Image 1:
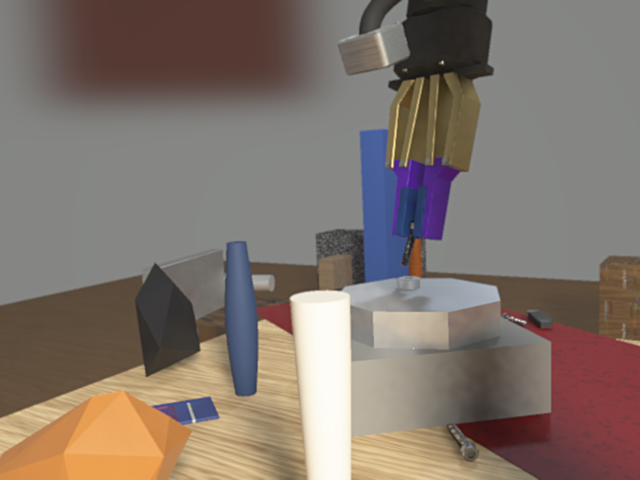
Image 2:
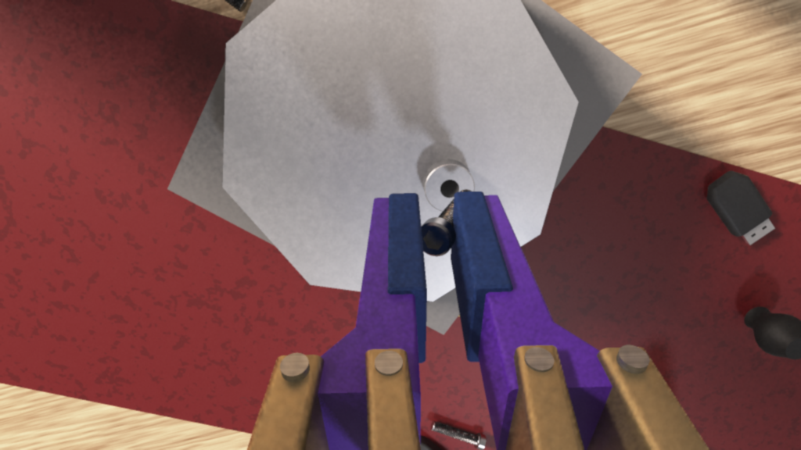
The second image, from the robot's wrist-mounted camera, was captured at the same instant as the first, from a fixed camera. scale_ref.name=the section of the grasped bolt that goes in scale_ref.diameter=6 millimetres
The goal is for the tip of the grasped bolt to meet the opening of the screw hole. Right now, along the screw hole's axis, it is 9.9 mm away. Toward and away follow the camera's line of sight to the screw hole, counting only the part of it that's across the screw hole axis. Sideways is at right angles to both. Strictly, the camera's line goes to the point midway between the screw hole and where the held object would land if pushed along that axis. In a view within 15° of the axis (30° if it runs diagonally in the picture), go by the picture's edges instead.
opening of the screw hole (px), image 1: (408, 278)
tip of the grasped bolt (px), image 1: (404, 264)
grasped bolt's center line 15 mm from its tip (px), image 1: (409, 247)
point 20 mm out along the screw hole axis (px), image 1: (407, 252)
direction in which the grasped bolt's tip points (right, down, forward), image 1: [-0.21, 0.90, 0.37]
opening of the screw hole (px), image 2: (449, 188)
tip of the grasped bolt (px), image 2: (466, 197)
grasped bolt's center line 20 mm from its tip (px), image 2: (449, 219)
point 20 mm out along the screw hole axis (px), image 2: (457, 207)
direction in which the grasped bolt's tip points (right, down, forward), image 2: [0.36, -0.35, 0.86]
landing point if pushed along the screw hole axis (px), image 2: (462, 188)
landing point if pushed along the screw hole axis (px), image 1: (404, 277)
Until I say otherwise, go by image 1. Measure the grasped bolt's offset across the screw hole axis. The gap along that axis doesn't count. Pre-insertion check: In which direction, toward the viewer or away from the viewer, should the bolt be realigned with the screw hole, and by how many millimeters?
Toward the viewer, 2.8 mm
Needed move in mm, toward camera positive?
2.8 mm
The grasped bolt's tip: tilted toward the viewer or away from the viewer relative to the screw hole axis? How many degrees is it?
14° away
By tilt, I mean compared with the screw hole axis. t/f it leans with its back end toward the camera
true
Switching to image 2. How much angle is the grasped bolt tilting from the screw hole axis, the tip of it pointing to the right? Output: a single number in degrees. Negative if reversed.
20
